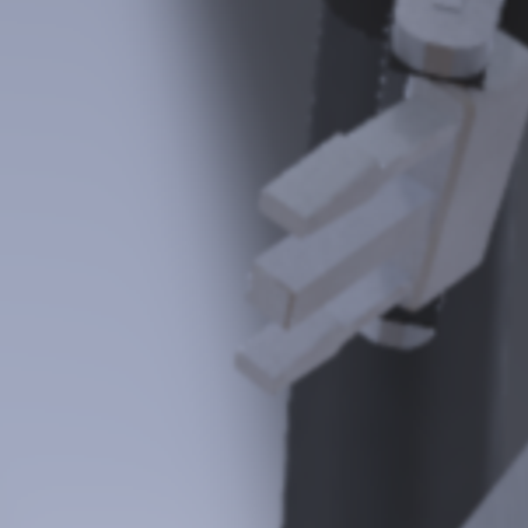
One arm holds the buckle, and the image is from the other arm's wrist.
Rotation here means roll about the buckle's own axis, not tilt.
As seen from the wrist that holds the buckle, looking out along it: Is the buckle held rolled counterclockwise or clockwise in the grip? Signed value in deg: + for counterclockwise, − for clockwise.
5
